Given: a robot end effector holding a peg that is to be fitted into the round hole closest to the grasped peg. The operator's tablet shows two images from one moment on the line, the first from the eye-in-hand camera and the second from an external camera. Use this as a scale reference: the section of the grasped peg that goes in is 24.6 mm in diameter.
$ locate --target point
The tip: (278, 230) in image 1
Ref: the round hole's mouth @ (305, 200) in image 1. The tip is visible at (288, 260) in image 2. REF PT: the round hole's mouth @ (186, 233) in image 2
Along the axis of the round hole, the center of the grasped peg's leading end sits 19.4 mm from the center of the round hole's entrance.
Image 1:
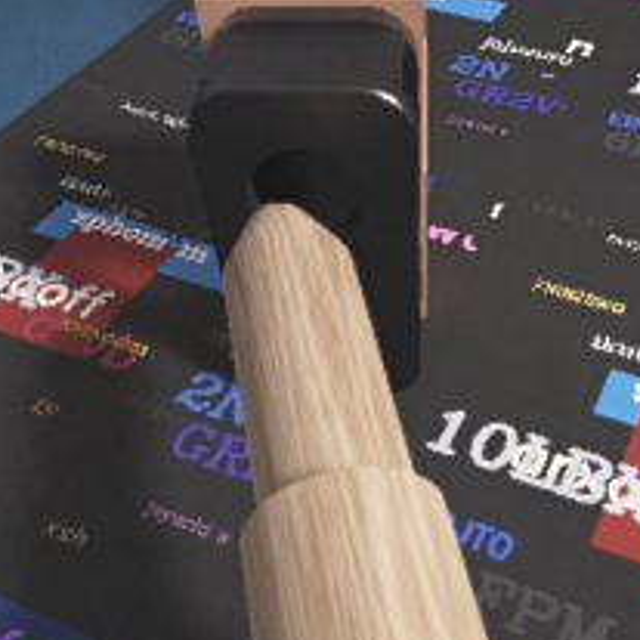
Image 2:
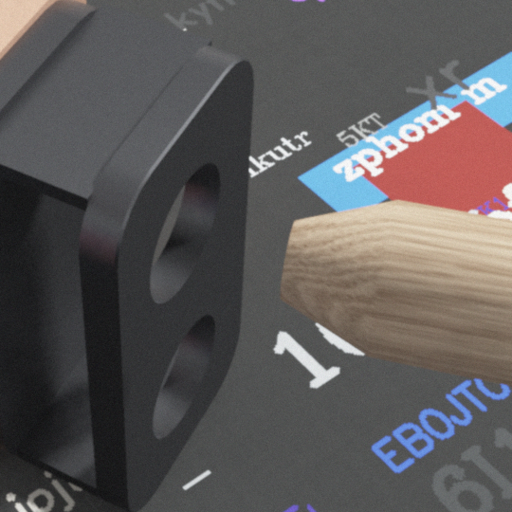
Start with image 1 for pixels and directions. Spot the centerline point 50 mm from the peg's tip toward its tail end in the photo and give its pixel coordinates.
(320, 418)

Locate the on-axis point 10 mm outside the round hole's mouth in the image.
(301, 229)

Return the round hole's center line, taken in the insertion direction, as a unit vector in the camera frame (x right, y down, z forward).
[0.00, -0.80, 0.60]

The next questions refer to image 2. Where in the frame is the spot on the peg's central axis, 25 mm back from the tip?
(451, 291)

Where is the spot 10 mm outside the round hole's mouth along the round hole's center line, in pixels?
(240, 255)

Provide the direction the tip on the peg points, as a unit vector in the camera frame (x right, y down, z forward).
[-0.95, -0.18, 0.25]

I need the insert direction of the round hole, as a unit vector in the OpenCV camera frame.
[-0.85, -0.34, 0.39]

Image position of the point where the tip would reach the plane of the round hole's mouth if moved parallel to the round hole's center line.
(178, 216)

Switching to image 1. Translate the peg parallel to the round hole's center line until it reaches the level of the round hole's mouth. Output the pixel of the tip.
(288, 172)

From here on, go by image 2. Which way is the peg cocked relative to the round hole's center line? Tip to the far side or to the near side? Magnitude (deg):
Near side, 9 degrees

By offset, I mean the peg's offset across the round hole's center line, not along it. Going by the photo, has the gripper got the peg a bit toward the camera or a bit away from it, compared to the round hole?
A bit toward the camera, 7.2 mm.

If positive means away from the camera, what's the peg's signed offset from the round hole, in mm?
-7.2 mm

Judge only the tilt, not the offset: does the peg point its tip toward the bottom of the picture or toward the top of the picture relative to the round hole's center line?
Down

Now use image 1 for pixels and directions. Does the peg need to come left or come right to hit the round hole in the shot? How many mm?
Right, 4.5 mm
